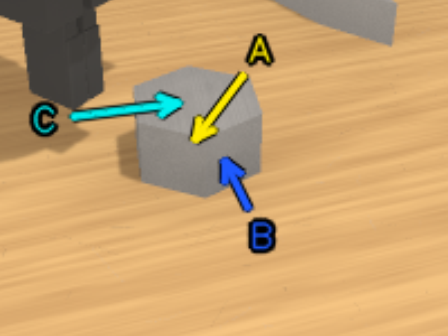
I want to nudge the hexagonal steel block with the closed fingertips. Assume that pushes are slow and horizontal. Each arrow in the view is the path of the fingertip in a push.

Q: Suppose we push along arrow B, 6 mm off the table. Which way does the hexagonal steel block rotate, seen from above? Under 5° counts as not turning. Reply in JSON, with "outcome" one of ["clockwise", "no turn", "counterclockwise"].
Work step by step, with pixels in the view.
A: The push goes from (248, 207) to (225, 161).
In the view, it goes mostly up.
The center of mass is at (196, 129). Projected to the push's height, it's at (196, 145).
The push's line passes right of the center of mass.
Pushing up, right of the center of mass, turns it counterclockwise.
Answer: {"outcome": "counterclockwise"}
